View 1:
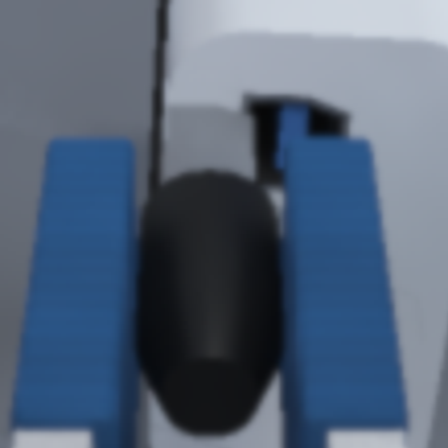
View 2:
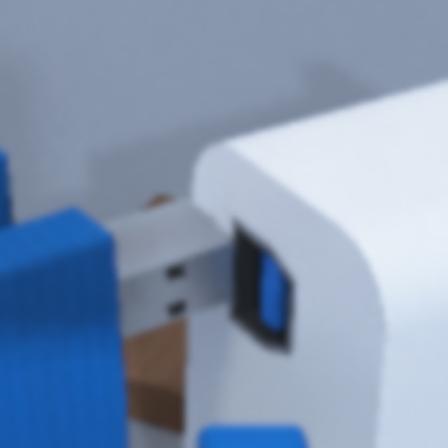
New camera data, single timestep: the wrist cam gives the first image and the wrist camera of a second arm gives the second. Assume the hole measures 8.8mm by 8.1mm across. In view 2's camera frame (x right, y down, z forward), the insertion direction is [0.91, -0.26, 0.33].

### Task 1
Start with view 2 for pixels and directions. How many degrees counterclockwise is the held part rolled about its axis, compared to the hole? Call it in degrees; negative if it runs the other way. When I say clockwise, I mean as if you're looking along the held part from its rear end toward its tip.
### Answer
+3
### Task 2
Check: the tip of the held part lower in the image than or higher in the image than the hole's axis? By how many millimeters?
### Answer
higher, 4 mm
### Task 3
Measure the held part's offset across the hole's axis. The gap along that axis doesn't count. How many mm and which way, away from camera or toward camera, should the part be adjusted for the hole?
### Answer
6 mm toward the camera.
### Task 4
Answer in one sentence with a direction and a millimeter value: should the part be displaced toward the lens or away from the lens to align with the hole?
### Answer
It should be displaced 6 mm toward the lens.
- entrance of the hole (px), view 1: (292, 144)
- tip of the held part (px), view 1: (209, 140)
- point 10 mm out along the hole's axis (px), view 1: (298, 214)
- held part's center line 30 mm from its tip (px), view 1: (209, 392)
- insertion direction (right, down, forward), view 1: [0.00, -0.52, 0.85]
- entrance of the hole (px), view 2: (261, 293)
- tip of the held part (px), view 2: (211, 253)
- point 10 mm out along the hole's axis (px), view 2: (157, 324)
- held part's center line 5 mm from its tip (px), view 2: (160, 270)
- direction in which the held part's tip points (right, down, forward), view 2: [0.90, -0.30, 0.31]
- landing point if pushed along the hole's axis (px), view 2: (214, 253)
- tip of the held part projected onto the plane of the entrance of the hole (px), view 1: (209, 138)
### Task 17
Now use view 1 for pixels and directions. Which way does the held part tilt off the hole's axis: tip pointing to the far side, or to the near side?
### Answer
near side
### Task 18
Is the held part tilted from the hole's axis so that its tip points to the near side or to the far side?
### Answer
near side
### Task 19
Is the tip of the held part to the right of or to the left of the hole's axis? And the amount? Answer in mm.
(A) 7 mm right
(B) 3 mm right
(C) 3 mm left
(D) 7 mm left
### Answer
D
